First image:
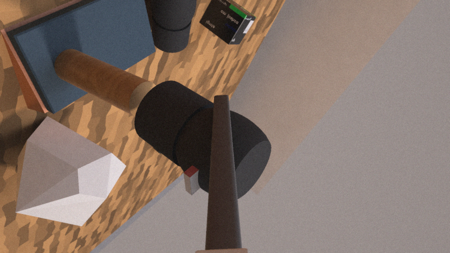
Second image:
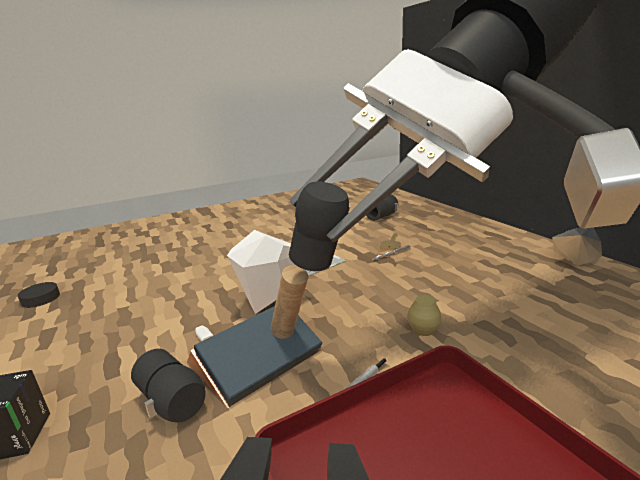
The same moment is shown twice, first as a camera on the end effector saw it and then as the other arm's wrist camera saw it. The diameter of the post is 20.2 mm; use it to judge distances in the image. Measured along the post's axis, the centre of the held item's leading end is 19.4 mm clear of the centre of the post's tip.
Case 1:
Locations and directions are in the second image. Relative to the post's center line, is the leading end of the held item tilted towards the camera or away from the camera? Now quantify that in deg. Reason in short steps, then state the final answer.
If it were straight, the held item would be seen about 48° from end-on
It's seen about 55° from end-on
Its back end leans 55 - 48 = 7° away from the camera, so its leading end points towards the camera
So: towards, 7°
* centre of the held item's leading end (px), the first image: [161, 111]
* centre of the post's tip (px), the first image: [144, 100]
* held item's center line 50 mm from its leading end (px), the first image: [242, 165]
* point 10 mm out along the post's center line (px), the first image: [157, 106]
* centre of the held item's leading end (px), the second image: [310, 257]
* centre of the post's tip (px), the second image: [295, 274]
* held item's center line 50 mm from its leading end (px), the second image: [325, 196]
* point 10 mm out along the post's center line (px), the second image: [297, 265]
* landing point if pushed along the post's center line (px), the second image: [305, 276]
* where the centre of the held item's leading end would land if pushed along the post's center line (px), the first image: [133, 97]
